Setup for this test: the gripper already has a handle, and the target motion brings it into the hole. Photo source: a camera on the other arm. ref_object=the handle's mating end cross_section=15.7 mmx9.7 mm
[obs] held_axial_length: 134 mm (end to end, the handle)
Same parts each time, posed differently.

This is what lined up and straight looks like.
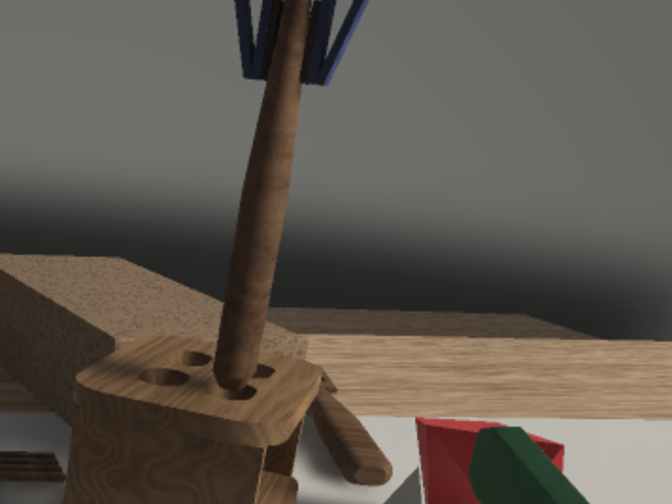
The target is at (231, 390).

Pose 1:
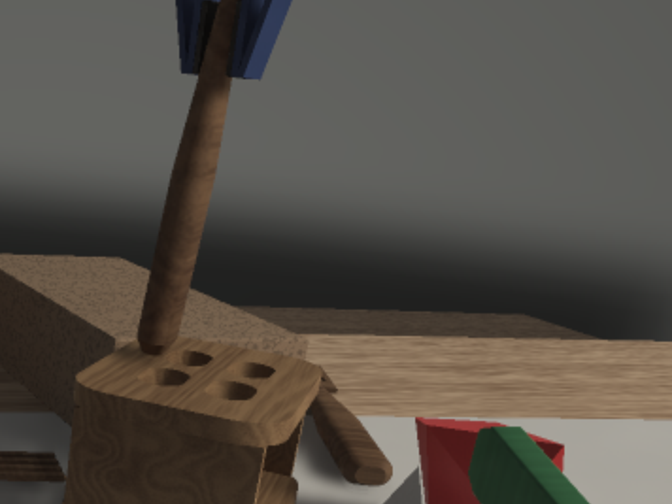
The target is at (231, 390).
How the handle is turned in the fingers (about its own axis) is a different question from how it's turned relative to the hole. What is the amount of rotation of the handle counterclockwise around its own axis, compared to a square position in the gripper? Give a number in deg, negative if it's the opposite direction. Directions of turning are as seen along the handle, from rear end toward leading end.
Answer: 26.3
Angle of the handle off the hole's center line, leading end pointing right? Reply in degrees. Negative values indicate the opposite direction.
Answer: -4.6
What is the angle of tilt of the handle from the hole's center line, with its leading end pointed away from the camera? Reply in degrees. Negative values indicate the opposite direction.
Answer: 3.4
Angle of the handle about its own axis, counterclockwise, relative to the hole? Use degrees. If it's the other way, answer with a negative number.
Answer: 0.0
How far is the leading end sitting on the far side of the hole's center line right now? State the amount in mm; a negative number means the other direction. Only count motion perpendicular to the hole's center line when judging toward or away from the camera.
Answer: 22.8

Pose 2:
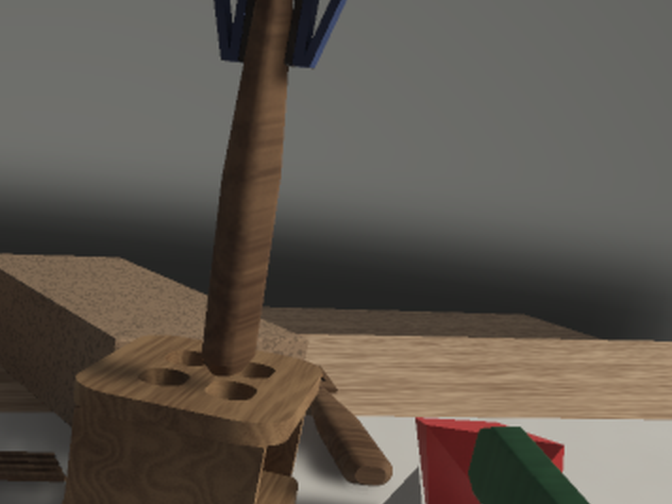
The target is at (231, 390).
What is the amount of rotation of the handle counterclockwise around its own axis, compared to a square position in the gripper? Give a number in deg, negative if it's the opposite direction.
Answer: -23.5
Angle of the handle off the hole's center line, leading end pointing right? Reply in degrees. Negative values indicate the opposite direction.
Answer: 2.0
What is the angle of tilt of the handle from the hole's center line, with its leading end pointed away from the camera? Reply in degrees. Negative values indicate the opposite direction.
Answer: 8.8
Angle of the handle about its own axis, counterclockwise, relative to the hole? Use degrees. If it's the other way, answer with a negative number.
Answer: -23.6
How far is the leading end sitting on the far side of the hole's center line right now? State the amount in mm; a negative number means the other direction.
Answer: 0.3

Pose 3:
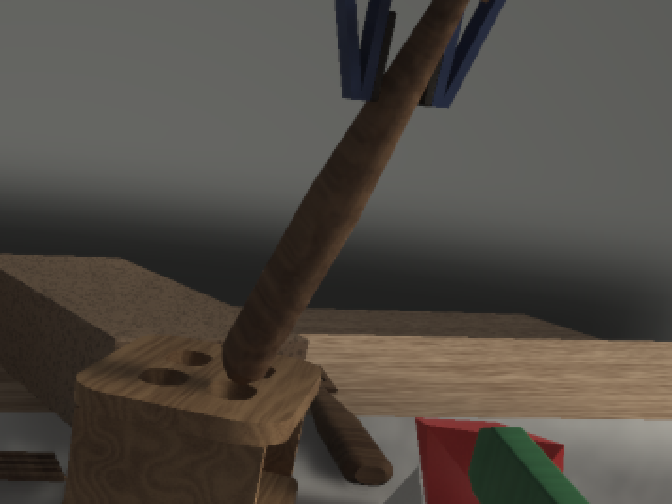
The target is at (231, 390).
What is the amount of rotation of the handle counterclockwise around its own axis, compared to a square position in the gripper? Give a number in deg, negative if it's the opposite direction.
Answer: 8.6
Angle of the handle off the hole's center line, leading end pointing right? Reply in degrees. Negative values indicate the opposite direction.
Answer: -18.0
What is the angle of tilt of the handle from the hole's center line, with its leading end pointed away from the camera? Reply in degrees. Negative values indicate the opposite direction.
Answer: 14.5
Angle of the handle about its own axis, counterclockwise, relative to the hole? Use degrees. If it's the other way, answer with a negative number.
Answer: 36.4
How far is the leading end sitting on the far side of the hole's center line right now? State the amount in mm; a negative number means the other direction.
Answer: 1.7

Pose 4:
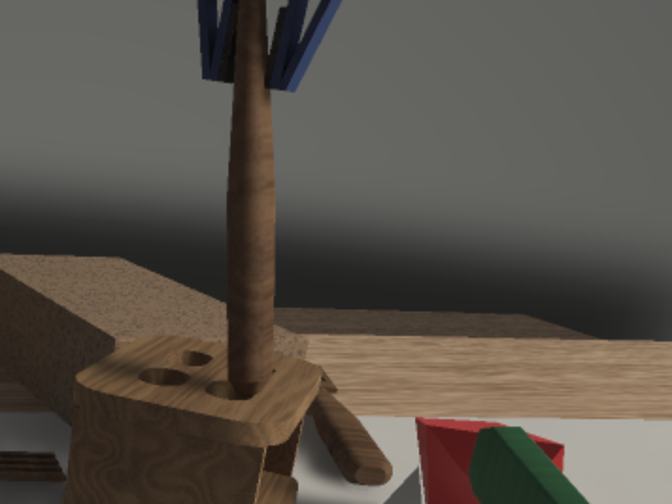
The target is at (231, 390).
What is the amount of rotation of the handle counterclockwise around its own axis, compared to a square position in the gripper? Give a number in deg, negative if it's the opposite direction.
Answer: 5.2
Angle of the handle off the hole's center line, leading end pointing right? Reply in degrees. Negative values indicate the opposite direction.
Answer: 9.4
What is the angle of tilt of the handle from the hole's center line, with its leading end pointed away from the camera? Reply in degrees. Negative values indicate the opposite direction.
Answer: -1.4
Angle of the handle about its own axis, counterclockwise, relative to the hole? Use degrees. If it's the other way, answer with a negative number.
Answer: -3.6

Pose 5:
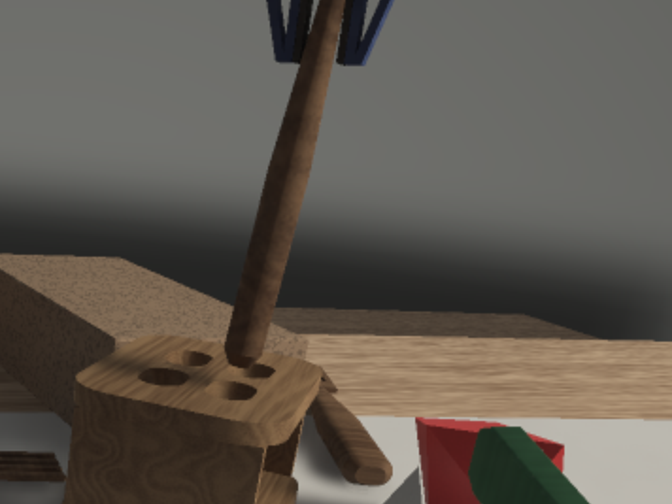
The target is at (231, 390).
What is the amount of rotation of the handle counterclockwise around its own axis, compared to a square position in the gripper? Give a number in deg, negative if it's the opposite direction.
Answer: 8.1
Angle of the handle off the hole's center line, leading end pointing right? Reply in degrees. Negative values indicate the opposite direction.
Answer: -4.3
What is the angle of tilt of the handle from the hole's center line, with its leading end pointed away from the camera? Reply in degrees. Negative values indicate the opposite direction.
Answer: 0.7
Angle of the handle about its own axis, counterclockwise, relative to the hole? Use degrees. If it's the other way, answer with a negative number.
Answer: 8.1
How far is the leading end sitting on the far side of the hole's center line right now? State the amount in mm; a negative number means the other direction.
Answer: 5.1
